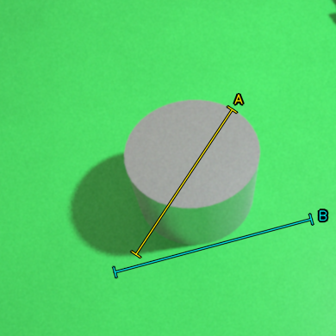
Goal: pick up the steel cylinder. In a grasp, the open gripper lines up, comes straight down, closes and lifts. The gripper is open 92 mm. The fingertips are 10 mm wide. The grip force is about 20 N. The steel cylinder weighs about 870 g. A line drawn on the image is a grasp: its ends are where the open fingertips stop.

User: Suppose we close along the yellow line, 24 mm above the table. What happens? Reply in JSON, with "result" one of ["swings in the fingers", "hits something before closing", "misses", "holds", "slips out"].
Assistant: {"result": "holds"}
